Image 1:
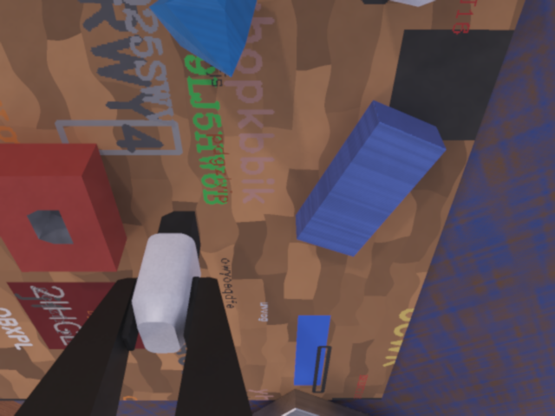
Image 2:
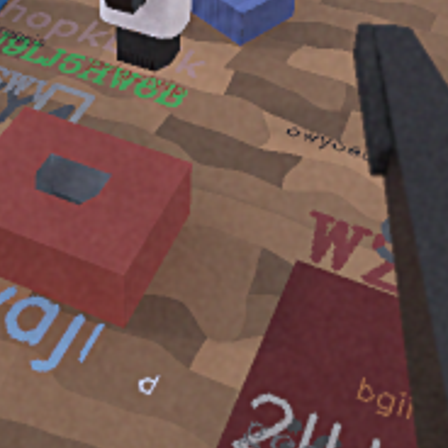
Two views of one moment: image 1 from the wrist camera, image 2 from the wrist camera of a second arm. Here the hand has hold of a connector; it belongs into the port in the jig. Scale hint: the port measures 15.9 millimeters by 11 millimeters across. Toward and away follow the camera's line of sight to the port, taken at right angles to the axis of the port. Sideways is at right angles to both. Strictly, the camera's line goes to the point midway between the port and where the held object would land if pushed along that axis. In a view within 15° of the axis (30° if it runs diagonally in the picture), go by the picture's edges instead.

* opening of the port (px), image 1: (49, 227)
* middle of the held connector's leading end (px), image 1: (181, 228)
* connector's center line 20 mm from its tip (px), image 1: (171, 277)
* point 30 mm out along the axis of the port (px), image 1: (12, 304)
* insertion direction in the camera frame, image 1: [-0.01, -0.69, 0.72]
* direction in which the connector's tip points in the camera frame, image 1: [-0.01, -0.69, 0.72]
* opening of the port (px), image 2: (69, 180)
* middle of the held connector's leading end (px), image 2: (144, 55)
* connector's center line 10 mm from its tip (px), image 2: (145, 24)
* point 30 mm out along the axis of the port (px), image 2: (64, 75)
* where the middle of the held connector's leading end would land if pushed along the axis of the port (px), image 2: (144, 63)
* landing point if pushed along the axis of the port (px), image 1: (182, 221)

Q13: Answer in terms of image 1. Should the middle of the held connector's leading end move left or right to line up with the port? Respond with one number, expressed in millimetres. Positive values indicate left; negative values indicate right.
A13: +38

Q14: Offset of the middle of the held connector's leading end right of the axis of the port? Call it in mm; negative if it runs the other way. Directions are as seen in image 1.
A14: +38

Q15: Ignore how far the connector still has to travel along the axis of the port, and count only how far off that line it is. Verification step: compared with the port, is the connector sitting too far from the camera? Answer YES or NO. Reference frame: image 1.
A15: NO

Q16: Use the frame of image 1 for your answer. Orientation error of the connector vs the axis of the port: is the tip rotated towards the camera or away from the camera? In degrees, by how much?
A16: 0°

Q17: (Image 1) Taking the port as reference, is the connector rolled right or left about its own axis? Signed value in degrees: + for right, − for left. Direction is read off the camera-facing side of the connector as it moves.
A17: -1

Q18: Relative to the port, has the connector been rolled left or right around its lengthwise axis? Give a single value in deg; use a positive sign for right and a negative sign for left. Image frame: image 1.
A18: -1
